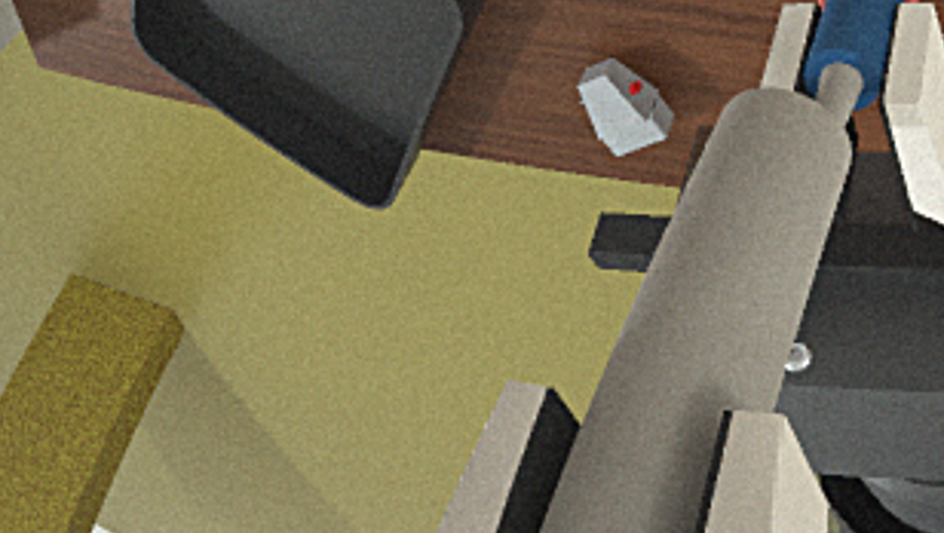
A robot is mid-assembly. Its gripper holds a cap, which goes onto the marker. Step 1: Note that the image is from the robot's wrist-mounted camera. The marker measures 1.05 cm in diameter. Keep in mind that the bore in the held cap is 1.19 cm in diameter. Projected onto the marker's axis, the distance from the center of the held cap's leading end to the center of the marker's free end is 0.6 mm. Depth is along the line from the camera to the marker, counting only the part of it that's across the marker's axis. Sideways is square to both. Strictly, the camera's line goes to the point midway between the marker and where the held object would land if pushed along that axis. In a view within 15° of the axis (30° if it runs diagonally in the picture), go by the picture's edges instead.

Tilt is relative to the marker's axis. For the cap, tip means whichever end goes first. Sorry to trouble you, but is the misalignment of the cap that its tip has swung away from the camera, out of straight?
No
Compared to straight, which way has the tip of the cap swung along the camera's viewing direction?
Toward the camera
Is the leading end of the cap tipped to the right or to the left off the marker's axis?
right
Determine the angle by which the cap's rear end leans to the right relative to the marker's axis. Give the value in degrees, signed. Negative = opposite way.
-2
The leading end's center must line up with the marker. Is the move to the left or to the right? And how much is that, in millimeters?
4 mm right
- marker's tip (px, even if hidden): (822, 141)
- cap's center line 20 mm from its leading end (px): (730, 278)
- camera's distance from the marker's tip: 10.6 cm
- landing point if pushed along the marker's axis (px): (787, 135)
